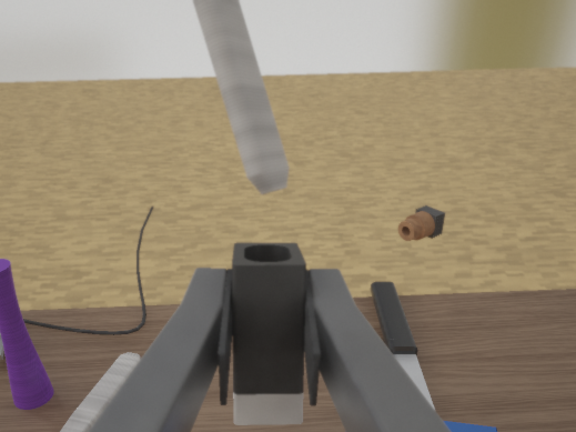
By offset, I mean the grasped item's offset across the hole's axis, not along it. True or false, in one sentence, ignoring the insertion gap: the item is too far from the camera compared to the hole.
False, it is not too far from the camera.

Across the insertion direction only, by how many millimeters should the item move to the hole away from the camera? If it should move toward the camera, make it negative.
+32 mm

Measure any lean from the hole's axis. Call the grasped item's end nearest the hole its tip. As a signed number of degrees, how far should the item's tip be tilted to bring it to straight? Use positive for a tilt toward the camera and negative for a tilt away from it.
-7°

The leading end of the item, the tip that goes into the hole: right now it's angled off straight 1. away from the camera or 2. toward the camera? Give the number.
2

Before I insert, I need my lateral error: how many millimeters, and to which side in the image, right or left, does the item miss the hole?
2 mm, right

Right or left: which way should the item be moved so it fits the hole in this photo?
left

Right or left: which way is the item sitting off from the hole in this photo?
right

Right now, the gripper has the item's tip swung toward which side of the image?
Right

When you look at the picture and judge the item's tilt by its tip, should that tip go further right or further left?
The tip should go further left.
